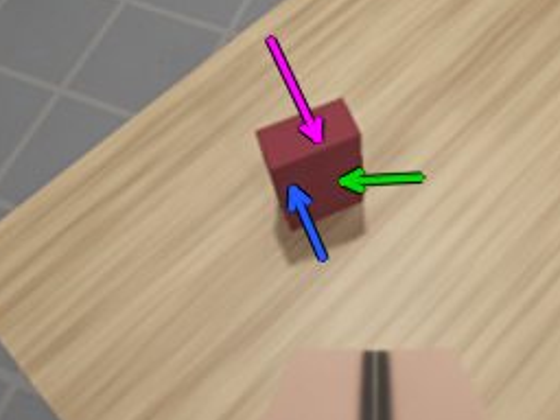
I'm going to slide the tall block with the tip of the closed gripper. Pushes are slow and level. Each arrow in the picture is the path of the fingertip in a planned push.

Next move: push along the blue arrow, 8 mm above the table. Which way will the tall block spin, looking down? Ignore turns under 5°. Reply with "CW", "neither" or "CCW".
CW
